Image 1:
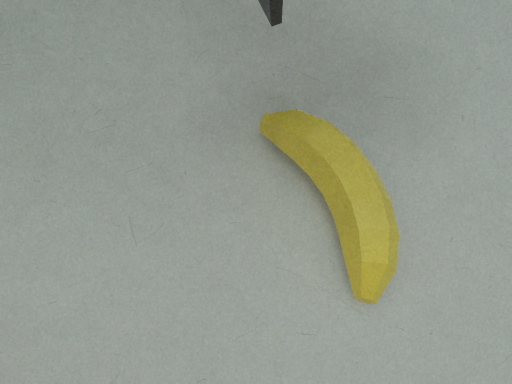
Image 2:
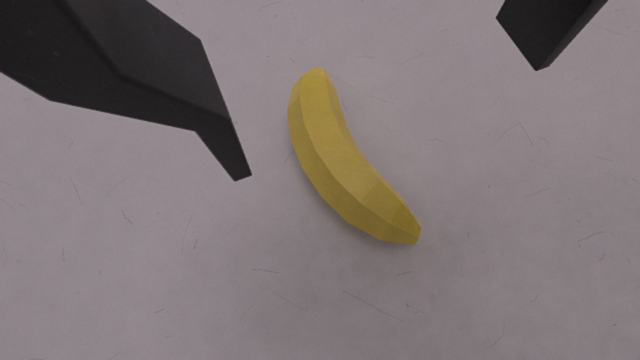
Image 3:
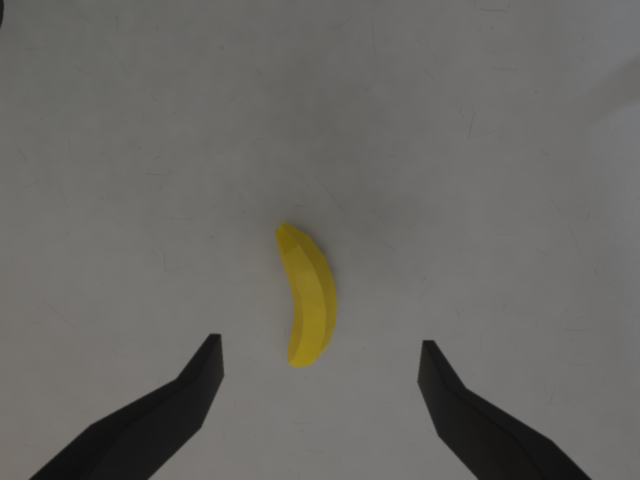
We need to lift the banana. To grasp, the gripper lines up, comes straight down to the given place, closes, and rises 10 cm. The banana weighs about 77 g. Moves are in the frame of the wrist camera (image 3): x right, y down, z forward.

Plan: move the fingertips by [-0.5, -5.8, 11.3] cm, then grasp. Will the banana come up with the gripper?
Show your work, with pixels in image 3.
Open fingertips: [261, 224] and [365, 227]
Their height above the table: 1.7 cm
Way in: clear.
The fingers overlap it by 0.3 cm from their tips.
They meet a corner or a slope.
That's too steep for friction to hold.
Answer: No

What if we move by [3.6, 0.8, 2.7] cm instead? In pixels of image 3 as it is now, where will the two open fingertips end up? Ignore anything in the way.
[314, 352] and [478, 357]

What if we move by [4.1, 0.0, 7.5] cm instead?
[323, 312] and [447, 316]

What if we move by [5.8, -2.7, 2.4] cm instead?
[360, 279] and [526, 284]

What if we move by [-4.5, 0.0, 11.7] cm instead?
[210, 300] and [312, 303]
